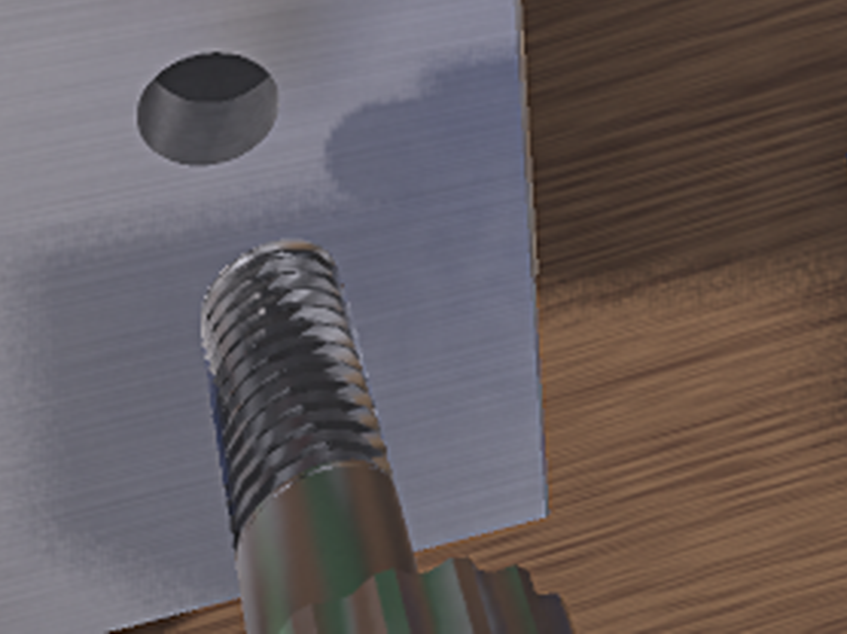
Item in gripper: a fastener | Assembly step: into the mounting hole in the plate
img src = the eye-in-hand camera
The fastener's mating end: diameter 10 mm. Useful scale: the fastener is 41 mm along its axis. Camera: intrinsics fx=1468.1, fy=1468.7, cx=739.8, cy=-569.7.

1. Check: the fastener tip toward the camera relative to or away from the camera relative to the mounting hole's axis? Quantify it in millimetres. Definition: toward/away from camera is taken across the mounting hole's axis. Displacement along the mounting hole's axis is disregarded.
away, 5 mm

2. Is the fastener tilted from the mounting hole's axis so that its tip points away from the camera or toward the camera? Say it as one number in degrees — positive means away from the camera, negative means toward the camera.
3

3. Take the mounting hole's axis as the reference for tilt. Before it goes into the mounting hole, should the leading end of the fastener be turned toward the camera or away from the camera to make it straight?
toward

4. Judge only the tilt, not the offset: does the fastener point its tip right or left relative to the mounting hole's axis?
left

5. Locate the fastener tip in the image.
(270, 295)

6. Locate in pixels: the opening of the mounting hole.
(208, 109)

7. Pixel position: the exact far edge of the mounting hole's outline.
(205, 165)

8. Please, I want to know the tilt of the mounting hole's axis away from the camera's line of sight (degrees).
40°

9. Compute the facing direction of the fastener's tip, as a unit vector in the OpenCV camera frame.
[-0.43, -0.24, 0.87]

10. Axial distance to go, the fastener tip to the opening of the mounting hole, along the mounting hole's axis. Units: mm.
14 mm

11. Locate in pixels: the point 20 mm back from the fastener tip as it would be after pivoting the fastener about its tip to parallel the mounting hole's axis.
(257, 571)

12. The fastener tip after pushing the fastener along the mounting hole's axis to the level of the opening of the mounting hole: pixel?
(276, 156)
